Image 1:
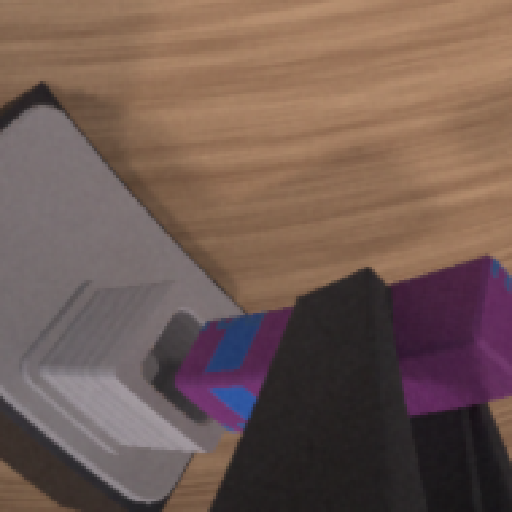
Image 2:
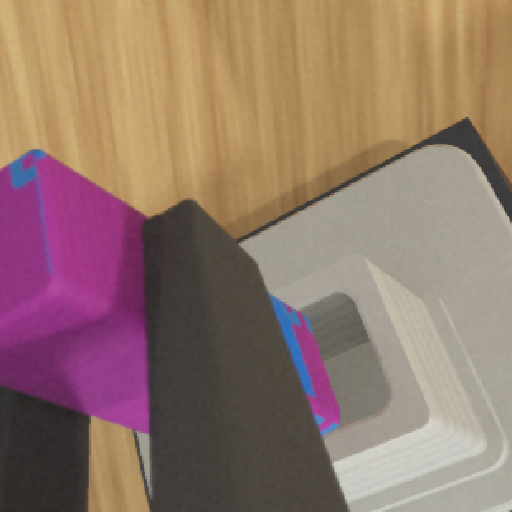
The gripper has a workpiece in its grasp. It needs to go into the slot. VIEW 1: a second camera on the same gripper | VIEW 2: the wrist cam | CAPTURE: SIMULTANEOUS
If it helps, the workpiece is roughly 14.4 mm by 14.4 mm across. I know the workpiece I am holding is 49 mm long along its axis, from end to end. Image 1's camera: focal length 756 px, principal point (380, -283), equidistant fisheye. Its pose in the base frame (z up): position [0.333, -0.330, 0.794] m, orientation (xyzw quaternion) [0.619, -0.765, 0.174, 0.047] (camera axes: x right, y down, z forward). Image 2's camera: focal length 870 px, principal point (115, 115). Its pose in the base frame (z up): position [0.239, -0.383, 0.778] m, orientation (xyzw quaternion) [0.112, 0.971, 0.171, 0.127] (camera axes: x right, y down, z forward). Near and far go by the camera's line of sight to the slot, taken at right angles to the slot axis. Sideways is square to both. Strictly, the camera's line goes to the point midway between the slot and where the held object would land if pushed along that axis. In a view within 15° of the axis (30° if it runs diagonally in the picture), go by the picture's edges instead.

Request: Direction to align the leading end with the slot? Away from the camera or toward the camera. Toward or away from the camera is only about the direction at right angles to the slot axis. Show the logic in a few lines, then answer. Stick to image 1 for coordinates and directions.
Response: Image 1: leading end at (218, 376), slot at (193, 366)
Image 2: leading end at (273, 389), slot at (313, 366)
Let g be the gap along the axis, d the offset away from image 1's camera, and s the offset downward in image 1
s ≈ 1.9 mm
In image 1 it looks 3.6 mm out along the axis: 0.66 g + 0.75 d - 0.01 s = 3.6
In image 2 it looks 4.4 mm across the axis (down is positive): -1.0 d + 0.07 s = 4.4
Solving: g = 10.3 mm, d = -4.3 mm
Answer: away
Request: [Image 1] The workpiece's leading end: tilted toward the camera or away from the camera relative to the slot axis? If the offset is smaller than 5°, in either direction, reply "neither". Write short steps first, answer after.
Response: Leading end at (218, 376)
30 mm back along its center line: (382, 353)
If it were straight, that would be at (380, 361)
The difference has a component of 4.2 px away from the camera
At about 4.65 px/mm, that's 4.2 / 4.65 = 0.9 mm
Its rear end leans asin(0.9 / 30) = 2° that way, so its leading end points toward the camera
Answer: neither
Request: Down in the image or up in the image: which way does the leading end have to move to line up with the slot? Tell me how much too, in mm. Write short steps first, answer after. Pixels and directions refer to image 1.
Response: Leading end at (218, 376), slot at (193, 366)
Gap along the axis ≈ 10.4 mm
Pushed straight in, it lands at (174, 377)
Its miss has a component of 10.9 px down in the image
Scale that way ≈ 5.61 px/mm
Offset = 10.9 / 5.61 = 1.9 mm
Answer: 1.9 mm up
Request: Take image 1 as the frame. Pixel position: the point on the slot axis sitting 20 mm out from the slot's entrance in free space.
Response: (283, 360)
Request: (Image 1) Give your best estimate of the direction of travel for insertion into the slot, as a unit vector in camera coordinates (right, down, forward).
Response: [-0.79, 0.53, 0.29]
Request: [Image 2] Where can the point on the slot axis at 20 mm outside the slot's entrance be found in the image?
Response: (237, 330)
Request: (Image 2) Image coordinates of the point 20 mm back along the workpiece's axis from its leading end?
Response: (180, 344)
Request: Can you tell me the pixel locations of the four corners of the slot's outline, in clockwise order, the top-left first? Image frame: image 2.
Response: (243, 334), (346, 285), (394, 403), (279, 451)
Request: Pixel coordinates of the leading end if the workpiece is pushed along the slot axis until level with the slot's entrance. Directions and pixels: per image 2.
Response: (311, 404)
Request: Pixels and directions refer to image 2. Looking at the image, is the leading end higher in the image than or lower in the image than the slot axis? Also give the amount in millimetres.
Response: 4.5 mm lower
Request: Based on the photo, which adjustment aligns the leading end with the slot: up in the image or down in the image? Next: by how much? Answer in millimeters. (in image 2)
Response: 4.5 mm up
